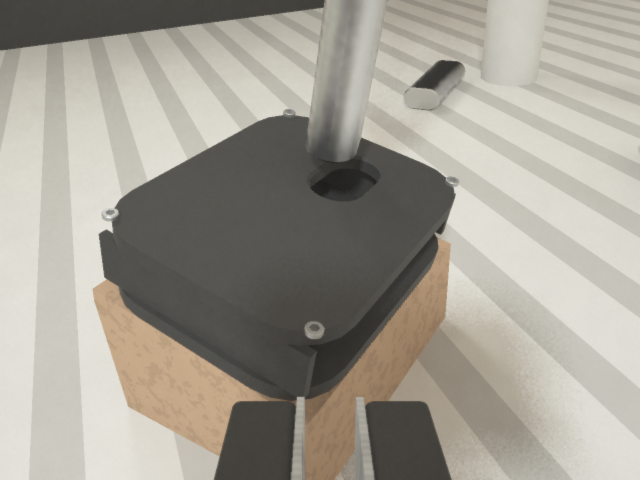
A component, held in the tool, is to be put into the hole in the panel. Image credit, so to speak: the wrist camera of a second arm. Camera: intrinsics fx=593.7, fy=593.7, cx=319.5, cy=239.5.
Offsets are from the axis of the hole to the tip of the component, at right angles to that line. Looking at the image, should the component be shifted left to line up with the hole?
No

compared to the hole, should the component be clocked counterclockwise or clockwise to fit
clockwise

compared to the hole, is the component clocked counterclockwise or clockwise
counterclockwise

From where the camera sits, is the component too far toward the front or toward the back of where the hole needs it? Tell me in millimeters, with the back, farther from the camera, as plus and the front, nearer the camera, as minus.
+2.6 mm

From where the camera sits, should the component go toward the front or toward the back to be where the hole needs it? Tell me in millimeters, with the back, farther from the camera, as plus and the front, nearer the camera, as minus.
-2.6 mm

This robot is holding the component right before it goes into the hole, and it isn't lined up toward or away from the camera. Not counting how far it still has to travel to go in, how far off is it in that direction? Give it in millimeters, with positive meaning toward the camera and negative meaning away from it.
-2.6 mm
